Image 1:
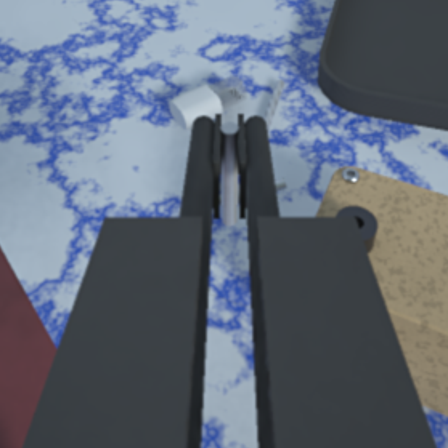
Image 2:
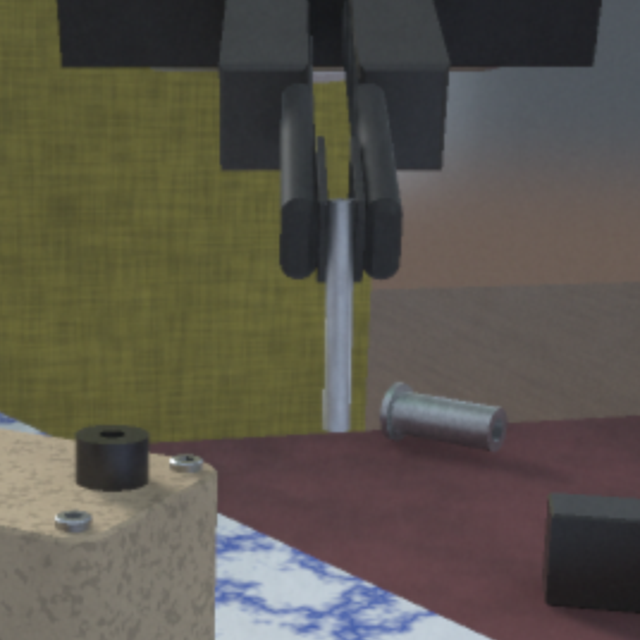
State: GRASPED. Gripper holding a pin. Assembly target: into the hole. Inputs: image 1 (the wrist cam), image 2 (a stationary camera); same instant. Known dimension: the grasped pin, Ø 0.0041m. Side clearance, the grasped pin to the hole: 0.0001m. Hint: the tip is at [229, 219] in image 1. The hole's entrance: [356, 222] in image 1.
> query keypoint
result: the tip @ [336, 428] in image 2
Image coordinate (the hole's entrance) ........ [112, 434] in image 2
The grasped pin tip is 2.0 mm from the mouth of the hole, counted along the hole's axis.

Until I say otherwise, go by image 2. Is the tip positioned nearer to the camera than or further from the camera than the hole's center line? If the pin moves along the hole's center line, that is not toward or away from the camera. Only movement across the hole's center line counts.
Nearer
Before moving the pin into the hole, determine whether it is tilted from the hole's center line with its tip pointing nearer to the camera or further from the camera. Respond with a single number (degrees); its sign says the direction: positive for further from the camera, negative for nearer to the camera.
0.0
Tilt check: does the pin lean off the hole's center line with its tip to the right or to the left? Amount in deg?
1.1° right
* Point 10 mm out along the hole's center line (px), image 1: [360, 199]
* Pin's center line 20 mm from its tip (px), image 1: [229, 171]
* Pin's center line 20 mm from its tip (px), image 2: [339, 301]
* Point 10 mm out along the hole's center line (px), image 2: [112, 372]
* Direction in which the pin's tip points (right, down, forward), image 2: [0.00, 0.98, 0.21]
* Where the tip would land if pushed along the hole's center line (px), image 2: [336, 441]
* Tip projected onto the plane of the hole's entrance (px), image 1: [229, 224]
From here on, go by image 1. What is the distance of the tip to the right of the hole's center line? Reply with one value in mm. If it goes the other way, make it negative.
-35
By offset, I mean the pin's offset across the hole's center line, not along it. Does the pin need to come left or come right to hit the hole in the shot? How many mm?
Right, 35 mm
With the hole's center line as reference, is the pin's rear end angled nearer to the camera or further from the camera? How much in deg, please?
0.2° further
